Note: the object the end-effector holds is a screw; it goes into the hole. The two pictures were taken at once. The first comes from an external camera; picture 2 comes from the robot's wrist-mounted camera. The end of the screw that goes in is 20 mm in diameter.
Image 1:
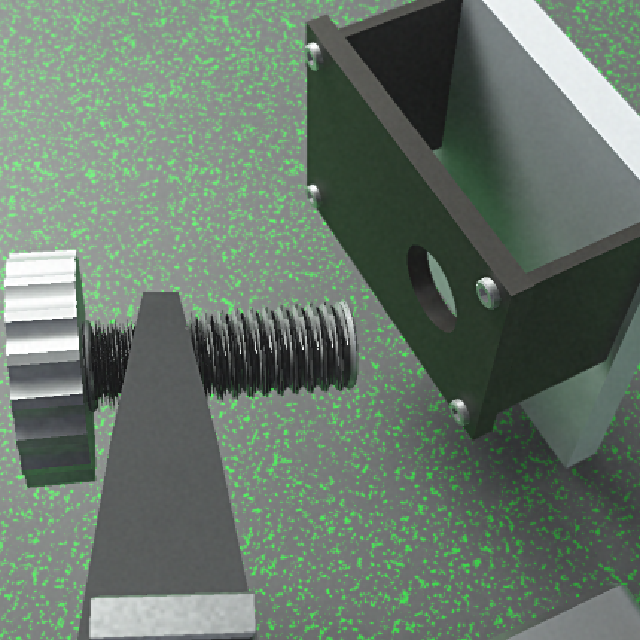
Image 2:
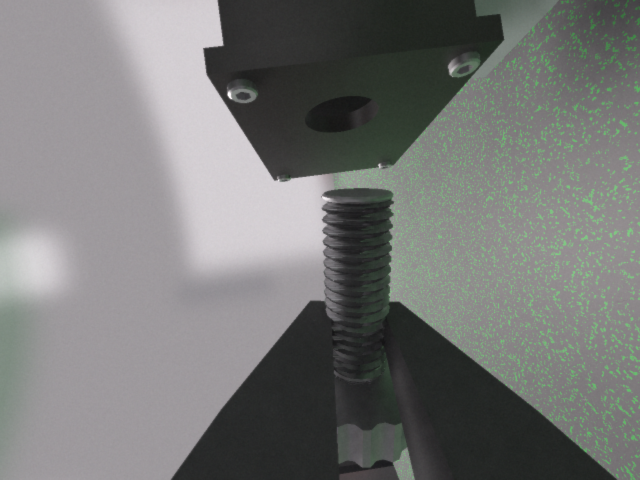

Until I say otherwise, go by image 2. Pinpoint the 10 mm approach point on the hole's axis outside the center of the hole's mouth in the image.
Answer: (346, 150)
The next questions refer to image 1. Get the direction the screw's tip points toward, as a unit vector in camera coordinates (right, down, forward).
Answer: [0.98, -0.08, 0.18]
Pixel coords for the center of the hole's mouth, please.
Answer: (431, 288)
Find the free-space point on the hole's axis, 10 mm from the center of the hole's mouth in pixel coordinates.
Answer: (392, 306)
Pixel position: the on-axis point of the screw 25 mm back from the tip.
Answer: (233, 354)
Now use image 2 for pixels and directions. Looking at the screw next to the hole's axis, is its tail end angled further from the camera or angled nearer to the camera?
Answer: Further
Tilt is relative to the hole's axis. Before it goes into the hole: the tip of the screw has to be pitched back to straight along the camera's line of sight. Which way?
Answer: Away from the lens
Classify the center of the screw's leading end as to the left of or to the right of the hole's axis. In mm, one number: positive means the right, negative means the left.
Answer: 1
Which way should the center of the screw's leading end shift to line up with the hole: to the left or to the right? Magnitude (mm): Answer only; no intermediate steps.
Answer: 1 mm left
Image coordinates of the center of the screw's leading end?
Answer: (357, 192)
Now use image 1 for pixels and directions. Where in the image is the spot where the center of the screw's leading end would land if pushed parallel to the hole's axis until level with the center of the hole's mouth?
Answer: (439, 304)
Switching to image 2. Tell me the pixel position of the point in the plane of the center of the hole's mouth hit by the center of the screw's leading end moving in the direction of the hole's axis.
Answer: (345, 109)
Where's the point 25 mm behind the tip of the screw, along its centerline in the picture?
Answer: (356, 276)
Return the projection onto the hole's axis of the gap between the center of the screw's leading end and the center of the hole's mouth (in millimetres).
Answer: 23
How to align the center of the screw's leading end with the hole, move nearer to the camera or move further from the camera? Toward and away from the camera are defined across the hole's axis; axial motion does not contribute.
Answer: Further
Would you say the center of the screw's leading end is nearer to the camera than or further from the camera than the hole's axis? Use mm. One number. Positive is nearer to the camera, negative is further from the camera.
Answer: 4
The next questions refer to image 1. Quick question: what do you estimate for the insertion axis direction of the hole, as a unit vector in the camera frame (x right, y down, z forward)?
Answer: [0.88, -0.40, 0.26]
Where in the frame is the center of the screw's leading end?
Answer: (349, 344)
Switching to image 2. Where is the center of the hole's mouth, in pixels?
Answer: (341, 116)
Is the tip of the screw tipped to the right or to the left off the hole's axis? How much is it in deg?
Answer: 8 degrees right
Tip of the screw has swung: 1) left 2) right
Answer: 2
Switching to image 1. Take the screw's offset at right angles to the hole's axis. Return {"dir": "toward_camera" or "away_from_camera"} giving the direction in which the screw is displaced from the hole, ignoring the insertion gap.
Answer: {"dir": "toward_camera"}
